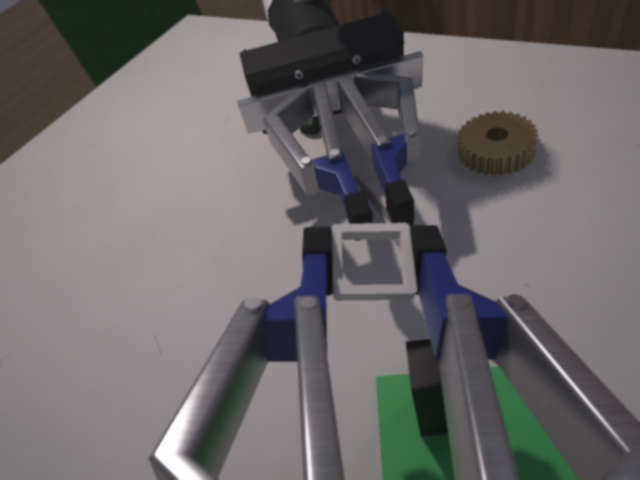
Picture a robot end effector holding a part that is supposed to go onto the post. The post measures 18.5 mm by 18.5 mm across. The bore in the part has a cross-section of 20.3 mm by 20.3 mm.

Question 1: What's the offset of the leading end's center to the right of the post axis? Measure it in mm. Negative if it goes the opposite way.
-15.3
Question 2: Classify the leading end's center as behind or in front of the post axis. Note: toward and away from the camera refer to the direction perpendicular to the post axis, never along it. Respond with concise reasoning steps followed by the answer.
Leading end at (371, 264), post at (433, 362)
Gap along the axis ≈ 33.4 mm
Pushed straight on, it lands at (383, 314)
Its miss has a component of 54.8 px away from the viewer
Scale that way ≈ 2.41 px/mm
Offset = 54.8 / 2.41 = 22.7 mm
=> behind
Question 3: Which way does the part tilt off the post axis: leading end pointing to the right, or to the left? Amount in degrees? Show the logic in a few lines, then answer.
Leading end at (371, 264)
10 mm back along its center line: (373, 250)
If it were straight, that would be at (367, 247)
The difference has a component of 6.1 px to the right
At about 3.08 px/mm, that's 6.1 / 3.08 = 2.0 mm
Its tail end leans asin(2.0 / 10) = 12° that way, so its leading end points to the left
=> left, 12 deg
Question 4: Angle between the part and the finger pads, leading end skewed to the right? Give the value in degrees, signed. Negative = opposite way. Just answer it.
0
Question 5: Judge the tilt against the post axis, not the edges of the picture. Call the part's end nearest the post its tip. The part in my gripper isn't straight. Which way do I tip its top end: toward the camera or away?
Away from the camera.
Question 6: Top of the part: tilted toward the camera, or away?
Toward
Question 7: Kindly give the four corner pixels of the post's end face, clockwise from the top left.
(405, 341), (455, 336), (465, 384), (410, 389)
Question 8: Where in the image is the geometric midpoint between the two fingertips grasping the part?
(369, 248)
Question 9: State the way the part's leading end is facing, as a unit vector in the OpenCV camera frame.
[0.02, 0.52, 0.85]
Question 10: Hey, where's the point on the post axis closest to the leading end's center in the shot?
(429, 315)
